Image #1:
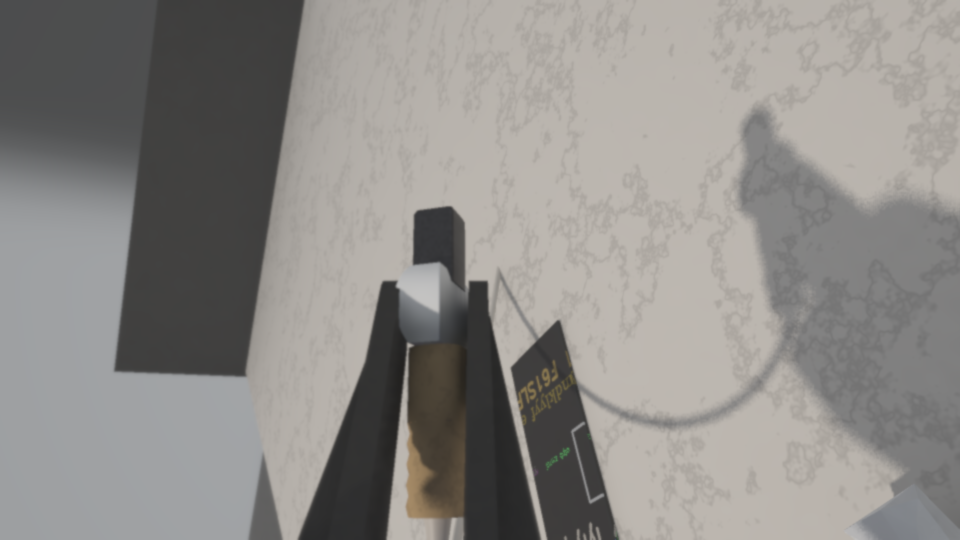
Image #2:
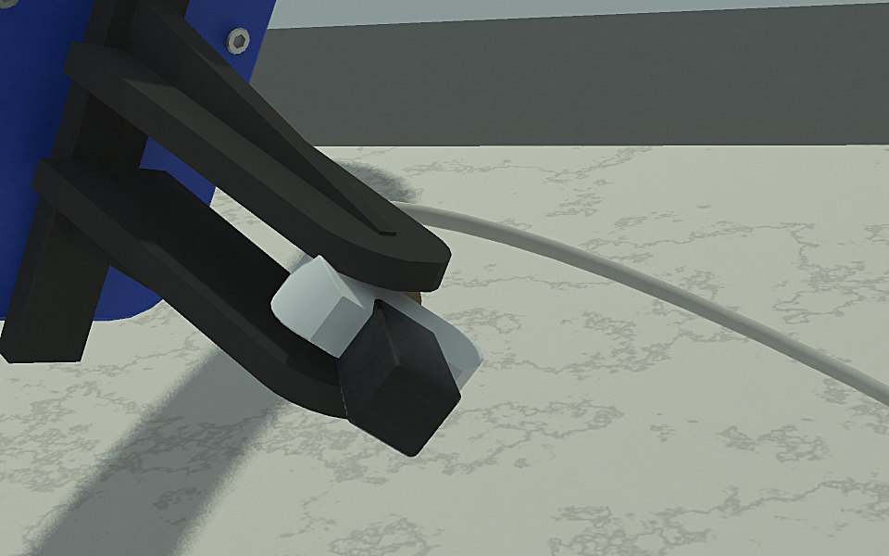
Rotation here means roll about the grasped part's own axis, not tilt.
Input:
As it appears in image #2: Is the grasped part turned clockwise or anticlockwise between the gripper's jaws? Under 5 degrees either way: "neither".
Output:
clockwise
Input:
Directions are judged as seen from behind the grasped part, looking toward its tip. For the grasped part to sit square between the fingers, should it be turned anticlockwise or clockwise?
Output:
clockwise
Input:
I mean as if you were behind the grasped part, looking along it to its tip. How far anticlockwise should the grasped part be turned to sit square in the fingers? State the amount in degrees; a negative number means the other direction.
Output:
-16.9
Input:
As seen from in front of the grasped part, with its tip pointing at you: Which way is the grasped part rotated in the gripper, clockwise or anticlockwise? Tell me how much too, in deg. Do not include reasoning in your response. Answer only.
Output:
16.9 degrees clockwise
